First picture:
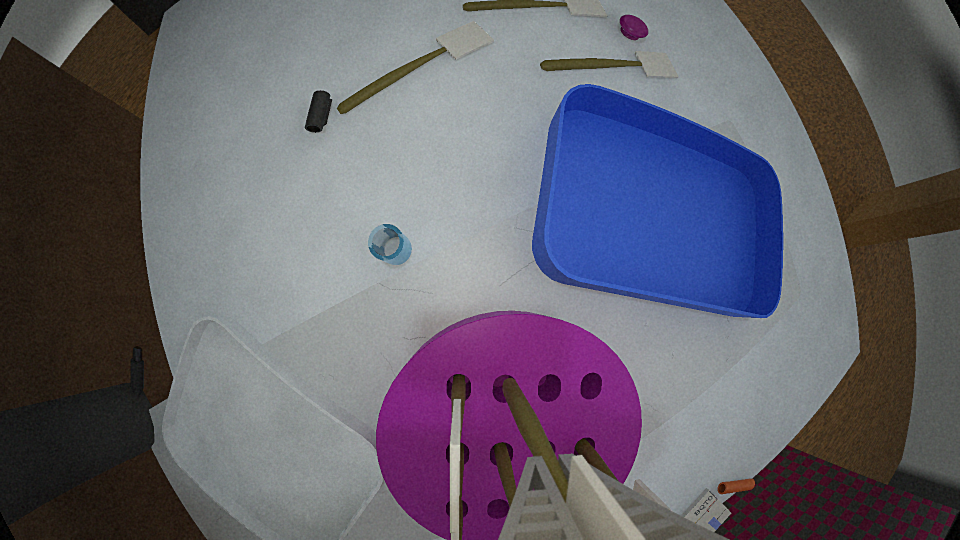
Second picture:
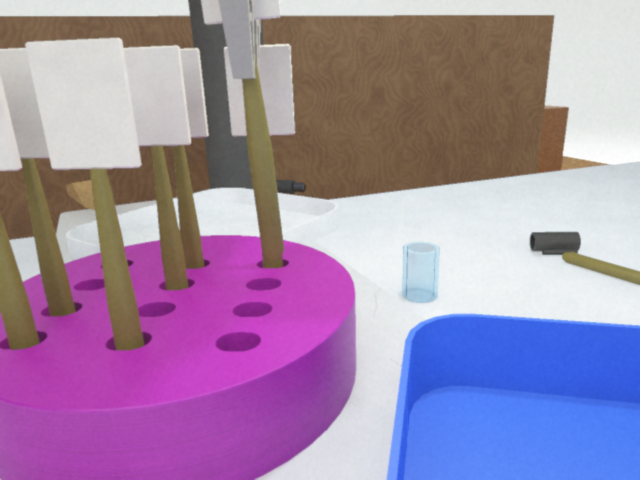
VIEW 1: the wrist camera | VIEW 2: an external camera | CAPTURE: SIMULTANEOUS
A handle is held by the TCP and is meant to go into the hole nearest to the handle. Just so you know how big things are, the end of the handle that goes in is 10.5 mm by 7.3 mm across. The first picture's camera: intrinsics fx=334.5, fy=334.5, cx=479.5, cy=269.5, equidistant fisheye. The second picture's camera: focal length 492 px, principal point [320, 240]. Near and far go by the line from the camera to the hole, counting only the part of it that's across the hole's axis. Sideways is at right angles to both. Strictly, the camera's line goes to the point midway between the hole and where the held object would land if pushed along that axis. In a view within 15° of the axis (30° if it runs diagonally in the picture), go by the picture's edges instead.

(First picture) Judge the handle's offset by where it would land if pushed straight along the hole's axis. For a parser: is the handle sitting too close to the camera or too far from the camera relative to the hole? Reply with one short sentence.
It is too close to the camera.
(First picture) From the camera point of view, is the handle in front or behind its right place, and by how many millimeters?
In front, 5.3 mm
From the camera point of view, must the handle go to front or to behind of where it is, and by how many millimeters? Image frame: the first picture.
To behind, 5.3 mm
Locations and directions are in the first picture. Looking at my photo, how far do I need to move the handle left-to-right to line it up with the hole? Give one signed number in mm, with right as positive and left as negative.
-2.7 mm
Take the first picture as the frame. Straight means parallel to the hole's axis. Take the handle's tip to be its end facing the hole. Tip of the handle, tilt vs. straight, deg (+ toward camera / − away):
3°
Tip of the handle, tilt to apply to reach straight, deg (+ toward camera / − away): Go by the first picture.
-3°
